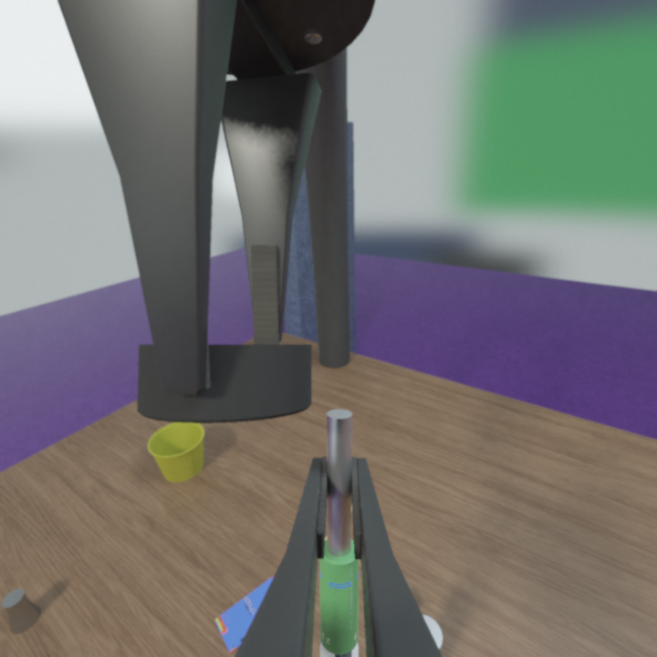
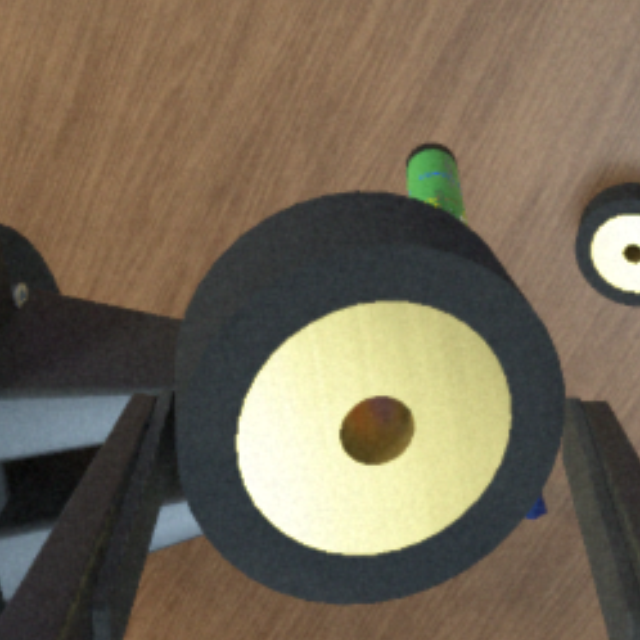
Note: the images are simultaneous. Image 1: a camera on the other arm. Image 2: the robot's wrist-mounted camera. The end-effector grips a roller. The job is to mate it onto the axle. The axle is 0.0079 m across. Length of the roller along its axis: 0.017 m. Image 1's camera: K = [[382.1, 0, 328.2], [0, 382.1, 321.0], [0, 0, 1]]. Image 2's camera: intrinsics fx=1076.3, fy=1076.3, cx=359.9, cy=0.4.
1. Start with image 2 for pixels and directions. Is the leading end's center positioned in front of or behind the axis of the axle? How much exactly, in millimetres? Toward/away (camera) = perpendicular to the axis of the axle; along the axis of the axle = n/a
in front, 29.3 mm

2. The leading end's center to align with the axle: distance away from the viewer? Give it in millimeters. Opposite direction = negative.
29.3

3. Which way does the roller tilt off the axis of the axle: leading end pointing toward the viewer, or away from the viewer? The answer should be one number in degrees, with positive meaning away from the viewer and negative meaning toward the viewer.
1

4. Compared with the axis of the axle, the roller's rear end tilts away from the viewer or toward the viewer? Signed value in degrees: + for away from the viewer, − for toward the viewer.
-1

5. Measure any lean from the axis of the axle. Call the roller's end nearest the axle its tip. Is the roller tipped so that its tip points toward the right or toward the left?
Its tip points toward the left.

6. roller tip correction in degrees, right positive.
11
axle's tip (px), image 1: (339, 413)
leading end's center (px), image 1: (229, 406)
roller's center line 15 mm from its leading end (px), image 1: (230, 352)
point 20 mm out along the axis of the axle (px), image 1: (339, 350)
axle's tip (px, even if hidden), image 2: (475, 506)
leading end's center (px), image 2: (351, 354)
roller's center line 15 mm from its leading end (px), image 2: (373, 419)
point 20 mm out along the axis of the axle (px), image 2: (489, 616)
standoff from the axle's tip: 6.9 mm
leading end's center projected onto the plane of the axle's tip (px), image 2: (352, 326)
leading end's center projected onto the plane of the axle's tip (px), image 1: (230, 430)
